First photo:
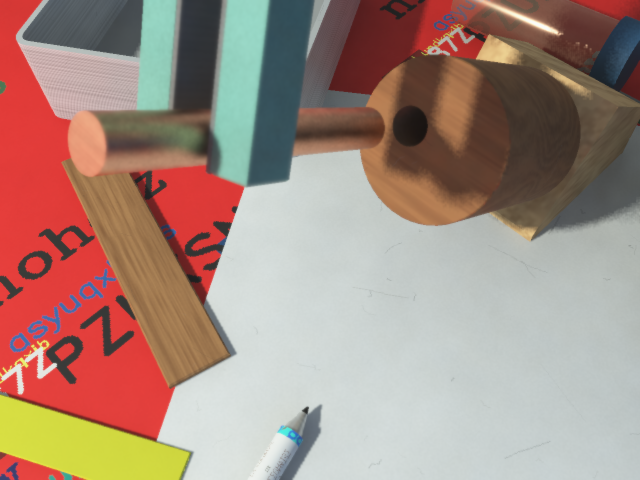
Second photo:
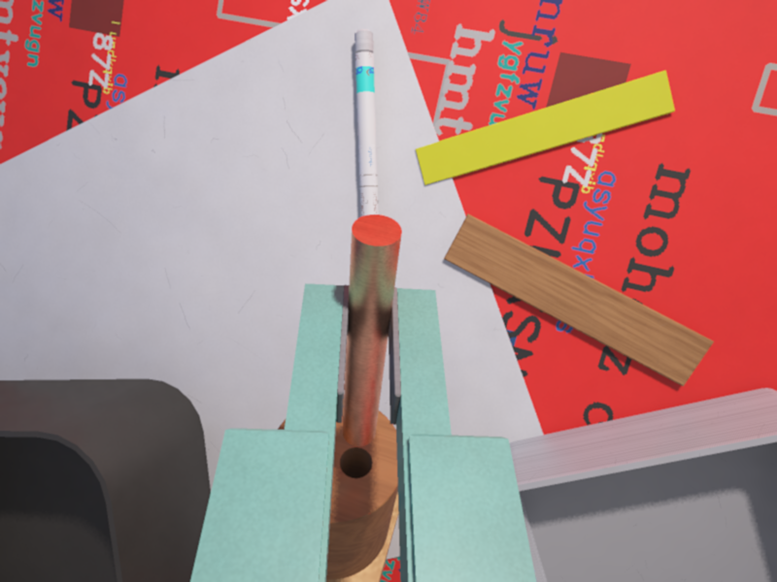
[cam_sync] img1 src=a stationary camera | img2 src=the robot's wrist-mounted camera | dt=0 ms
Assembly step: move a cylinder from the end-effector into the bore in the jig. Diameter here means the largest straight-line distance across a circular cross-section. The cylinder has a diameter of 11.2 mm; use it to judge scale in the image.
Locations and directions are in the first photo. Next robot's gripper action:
It's lined up and straight, so slide it straight in.
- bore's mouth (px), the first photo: (409, 126)
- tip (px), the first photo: (367, 128)
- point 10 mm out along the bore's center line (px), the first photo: (392, 126)
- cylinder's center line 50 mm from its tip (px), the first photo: (236, 135)
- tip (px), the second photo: (359, 431)
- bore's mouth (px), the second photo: (356, 462)
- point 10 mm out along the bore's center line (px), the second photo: (357, 449)
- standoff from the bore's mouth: 22.6 mm
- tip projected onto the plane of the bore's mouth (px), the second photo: (356, 462)
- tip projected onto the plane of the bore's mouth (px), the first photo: (409, 126)
